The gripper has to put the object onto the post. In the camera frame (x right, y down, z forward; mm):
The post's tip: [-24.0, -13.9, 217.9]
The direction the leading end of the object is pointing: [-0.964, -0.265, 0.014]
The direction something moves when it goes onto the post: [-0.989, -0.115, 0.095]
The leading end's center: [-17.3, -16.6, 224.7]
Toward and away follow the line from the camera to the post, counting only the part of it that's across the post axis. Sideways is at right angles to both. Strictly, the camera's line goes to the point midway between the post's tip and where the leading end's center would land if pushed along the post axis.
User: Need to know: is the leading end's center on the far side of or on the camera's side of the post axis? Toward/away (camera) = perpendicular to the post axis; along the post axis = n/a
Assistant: Far side

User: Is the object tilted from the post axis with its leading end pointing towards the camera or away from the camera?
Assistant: Towards

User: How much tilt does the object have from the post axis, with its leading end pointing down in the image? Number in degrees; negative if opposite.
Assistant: -9

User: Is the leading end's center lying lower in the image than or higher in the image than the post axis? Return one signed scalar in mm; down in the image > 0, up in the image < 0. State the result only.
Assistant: -3.0
